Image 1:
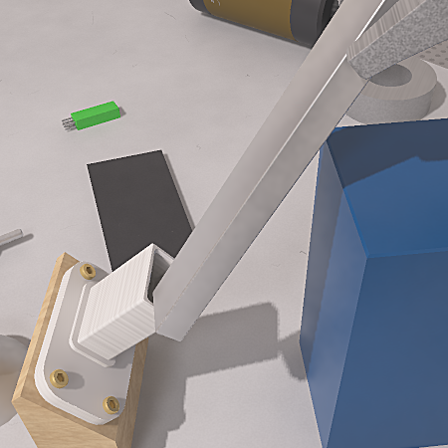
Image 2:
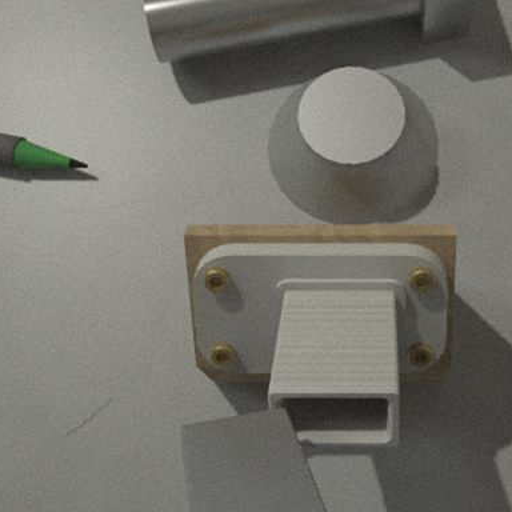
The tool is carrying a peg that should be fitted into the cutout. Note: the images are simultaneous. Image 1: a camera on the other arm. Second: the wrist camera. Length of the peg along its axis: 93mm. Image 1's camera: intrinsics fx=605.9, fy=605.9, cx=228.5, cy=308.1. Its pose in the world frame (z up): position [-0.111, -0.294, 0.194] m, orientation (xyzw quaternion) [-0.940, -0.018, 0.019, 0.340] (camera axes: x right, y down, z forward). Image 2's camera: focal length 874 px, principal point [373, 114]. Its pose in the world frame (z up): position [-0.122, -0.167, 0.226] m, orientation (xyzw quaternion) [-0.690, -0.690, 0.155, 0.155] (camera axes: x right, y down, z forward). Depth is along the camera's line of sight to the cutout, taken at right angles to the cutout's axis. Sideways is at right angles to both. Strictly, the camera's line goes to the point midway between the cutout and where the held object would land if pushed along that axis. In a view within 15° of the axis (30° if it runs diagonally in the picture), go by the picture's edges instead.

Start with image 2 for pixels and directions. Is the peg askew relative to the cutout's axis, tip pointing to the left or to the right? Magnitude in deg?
14 degrees left
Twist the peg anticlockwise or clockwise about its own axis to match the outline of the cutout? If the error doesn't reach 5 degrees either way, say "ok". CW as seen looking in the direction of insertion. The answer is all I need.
ok
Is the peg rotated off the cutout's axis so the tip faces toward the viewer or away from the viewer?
Away
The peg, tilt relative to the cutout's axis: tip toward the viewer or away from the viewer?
Away
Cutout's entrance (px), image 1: [164, 280]
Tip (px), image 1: [165, 317]
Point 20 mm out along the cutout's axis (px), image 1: [211, 249]
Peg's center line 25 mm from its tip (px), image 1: [212, 248]
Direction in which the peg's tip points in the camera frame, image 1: [-0.53, 0.71, 0.46]
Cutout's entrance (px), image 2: [334, 420]
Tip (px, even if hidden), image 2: [235, 434]
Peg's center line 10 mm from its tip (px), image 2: [243, 465]
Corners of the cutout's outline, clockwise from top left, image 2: [279, 401], [387, 401], [387, 439], [281, 439]
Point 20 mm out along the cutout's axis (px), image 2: [328, 510]
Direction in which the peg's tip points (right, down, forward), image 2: [-0.28, -0.15, 0.95]
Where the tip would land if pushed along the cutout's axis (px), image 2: [238, 416]
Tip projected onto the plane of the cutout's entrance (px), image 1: [154, 324]
